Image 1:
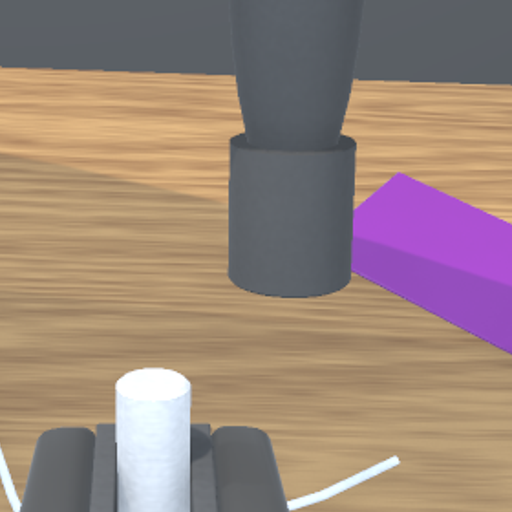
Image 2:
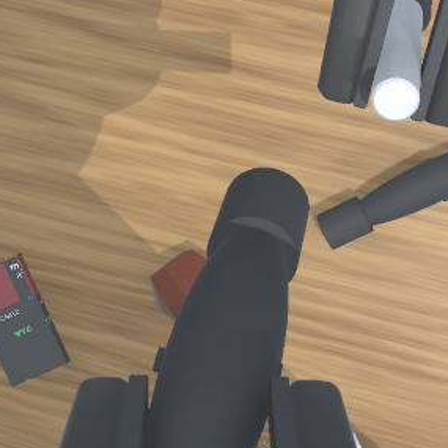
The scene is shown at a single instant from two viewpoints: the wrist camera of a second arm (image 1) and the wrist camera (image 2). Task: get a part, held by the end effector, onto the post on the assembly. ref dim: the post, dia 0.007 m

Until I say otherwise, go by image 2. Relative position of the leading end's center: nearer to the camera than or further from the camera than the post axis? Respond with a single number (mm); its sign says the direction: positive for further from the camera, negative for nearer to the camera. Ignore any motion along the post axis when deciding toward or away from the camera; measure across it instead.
+20.0

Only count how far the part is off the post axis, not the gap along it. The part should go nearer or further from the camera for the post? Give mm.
Nearer, 20.0 mm.

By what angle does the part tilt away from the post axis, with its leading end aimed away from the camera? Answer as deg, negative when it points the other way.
+0.6

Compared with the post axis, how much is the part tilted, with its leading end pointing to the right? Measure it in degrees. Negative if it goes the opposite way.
-0.1

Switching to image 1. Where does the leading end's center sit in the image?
(288, 278)

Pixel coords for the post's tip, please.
(153, 380)

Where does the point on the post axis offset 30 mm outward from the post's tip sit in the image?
(150, 60)

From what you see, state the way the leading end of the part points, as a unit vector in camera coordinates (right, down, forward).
[0.01, 0.96, 0.28]

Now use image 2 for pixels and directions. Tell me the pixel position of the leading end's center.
(267, 204)

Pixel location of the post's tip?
(395, 100)

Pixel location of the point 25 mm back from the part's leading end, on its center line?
(241, 294)

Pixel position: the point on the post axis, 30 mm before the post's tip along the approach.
(386, 202)

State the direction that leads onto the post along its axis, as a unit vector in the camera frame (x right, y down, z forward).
[0.21, -0.48, 0.85]

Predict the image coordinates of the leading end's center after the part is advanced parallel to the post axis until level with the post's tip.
(269, 194)

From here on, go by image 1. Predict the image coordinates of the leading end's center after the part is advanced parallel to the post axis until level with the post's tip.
(288, 305)
